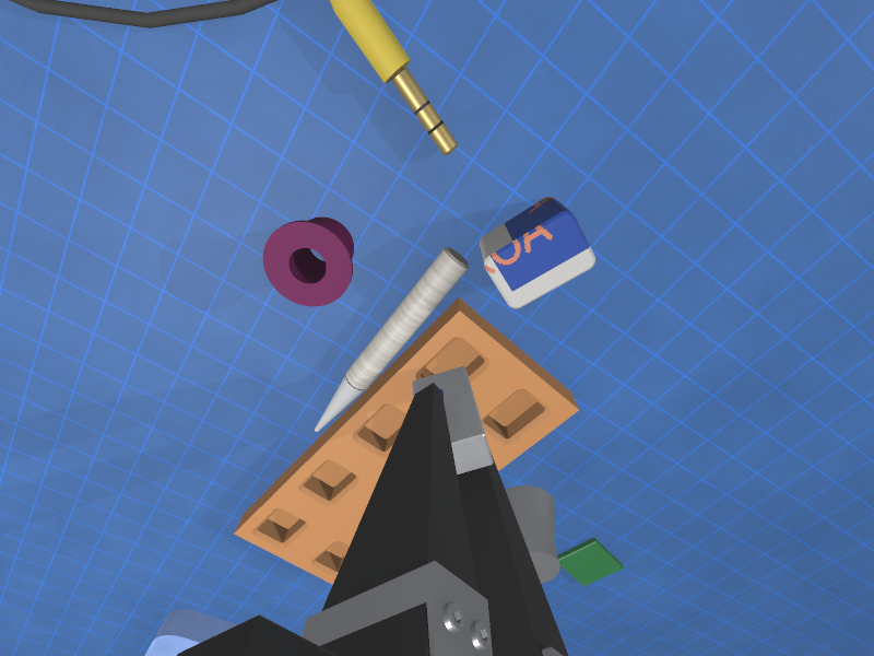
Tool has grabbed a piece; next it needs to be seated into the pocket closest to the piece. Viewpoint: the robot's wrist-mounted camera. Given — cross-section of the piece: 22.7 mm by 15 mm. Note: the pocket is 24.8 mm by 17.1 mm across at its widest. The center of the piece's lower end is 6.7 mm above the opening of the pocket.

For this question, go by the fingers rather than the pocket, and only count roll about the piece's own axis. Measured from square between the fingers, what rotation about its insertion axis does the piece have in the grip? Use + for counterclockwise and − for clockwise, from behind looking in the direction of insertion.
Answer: -22°
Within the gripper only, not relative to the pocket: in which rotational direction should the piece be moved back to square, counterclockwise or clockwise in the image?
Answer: Counterclockwise
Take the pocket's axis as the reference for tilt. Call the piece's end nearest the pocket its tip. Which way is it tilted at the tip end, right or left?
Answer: left
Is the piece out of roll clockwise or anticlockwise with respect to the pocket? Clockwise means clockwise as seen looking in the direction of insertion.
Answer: Clockwise
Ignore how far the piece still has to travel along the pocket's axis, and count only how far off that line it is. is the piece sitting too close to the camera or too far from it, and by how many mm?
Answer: too far from the camera, 3.7 mm
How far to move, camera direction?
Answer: 3.7 mm toward the camera.
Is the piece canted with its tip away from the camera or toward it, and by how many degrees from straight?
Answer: Tip toward the camera, 2°
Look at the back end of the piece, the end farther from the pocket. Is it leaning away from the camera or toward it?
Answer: Away
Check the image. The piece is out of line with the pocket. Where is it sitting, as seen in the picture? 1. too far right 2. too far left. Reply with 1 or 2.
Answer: 2
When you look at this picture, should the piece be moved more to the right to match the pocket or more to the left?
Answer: right
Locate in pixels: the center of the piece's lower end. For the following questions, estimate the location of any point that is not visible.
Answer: (442, 386)
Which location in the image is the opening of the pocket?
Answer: (452, 370)
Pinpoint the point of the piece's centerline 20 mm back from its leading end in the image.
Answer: (449, 418)
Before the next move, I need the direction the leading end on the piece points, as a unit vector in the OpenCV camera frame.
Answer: [-0.11, -0.48, 0.87]
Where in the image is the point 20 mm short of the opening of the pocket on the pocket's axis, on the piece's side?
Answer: (452, 398)
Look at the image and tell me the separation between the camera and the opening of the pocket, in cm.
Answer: 18.3 cm
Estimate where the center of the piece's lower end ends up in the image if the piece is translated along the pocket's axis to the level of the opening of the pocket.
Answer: (442, 377)
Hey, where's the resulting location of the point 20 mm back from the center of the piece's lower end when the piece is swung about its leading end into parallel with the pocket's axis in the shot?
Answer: (442, 417)
